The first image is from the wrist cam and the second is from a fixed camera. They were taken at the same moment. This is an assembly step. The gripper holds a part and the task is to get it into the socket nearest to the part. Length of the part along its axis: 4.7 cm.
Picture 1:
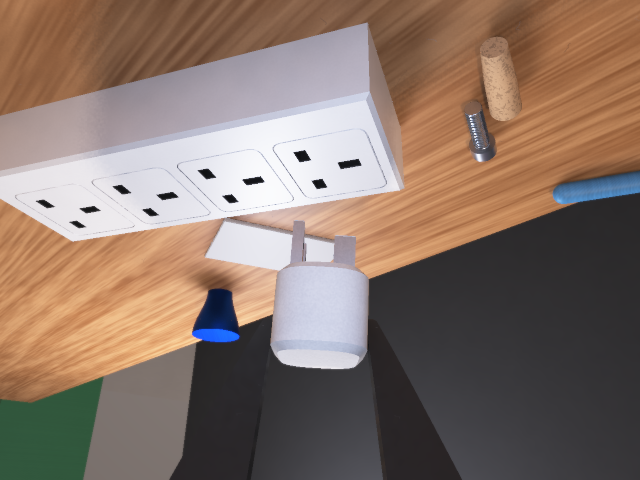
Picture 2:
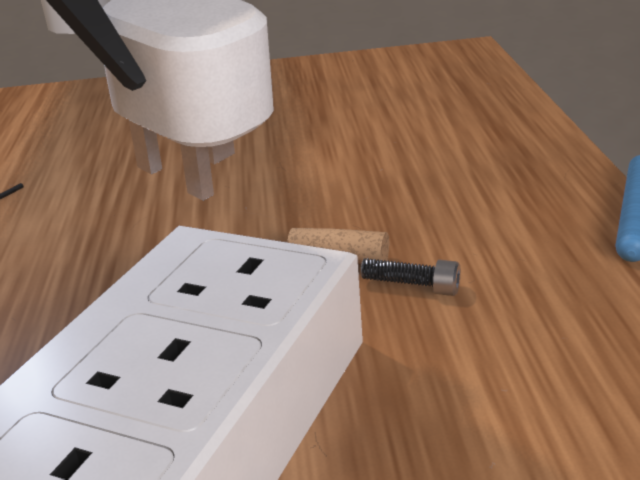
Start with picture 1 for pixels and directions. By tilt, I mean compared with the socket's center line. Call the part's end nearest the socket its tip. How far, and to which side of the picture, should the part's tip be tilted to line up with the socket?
2° to the left
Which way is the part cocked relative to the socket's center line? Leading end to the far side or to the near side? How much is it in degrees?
5° to the near side
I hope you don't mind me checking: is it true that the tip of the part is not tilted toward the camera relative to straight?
No
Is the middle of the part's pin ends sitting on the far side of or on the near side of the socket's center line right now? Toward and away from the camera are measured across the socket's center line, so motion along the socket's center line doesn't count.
near side
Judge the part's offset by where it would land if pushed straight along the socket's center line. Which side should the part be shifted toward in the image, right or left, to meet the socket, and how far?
Right, 2.5 mm
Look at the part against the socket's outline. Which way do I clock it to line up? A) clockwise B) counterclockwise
B
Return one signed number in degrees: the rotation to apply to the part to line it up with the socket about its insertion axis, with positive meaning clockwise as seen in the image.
-19
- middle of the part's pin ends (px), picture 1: [325, 236]
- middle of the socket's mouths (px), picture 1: [332, 167]
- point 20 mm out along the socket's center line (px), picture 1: [332, 208]
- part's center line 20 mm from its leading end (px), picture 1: [322, 286]
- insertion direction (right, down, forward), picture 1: [0.02, -0.90, 0.45]
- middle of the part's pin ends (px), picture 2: [200, 168]
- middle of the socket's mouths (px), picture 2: [238, 278]
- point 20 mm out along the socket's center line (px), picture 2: [230, 220]
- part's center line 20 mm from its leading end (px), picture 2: [191, 104]
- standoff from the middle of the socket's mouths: 36.1 mm
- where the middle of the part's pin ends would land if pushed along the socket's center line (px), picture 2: [217, 275]
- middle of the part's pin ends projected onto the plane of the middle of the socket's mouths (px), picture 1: [326, 157]
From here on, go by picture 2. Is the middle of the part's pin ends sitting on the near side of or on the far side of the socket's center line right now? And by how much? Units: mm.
3.7 mm to the far side
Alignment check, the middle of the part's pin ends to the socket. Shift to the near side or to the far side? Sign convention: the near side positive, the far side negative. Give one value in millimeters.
+3.7
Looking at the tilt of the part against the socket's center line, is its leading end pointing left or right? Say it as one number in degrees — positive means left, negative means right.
+1
